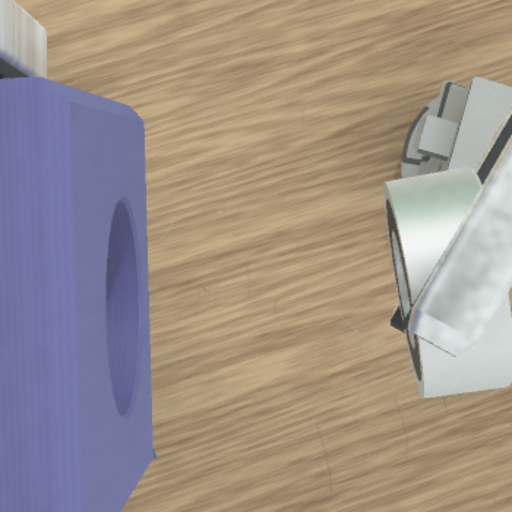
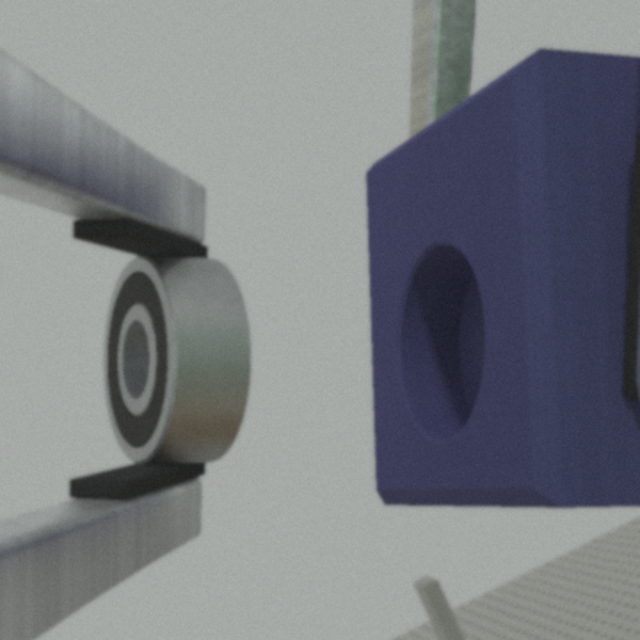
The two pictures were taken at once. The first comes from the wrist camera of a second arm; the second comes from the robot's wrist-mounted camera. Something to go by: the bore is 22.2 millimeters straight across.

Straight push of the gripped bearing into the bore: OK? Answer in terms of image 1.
Not yet. Tilt the gripped bearing's back end 9 deg toward the bottom of the picture, pivoting on its leading end. Move the gripped bearing 2 mm toward the bottom of the picture and 2 mm nearer to the camera. Then push it straight in.

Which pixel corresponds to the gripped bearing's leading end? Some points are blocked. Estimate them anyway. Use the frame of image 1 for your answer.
[403, 289]

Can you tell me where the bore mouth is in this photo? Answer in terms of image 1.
[125, 307]

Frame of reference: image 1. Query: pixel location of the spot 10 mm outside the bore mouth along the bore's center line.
[224, 307]

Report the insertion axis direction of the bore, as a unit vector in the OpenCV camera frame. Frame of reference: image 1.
[-0.97, 0.01, 0.25]

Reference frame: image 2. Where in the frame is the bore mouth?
[437, 342]

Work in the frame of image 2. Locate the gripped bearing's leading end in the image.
[207, 360]

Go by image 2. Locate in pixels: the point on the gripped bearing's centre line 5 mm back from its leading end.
[163, 359]

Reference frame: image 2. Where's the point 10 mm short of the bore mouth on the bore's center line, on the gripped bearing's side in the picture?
[355, 341]

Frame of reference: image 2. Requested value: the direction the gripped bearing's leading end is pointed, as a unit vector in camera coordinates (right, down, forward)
[0.92, 0.01, 0.40]

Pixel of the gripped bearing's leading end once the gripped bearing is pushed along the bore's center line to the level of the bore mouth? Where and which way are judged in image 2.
[443, 363]

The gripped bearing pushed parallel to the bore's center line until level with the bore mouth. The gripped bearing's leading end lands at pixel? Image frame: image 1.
[129, 292]
